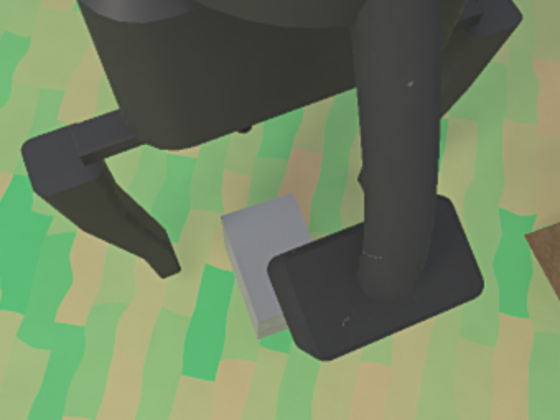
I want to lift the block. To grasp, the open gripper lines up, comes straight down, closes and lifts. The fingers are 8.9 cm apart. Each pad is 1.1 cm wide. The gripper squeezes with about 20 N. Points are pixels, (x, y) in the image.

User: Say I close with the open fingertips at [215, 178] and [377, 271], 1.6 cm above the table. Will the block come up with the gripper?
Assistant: No
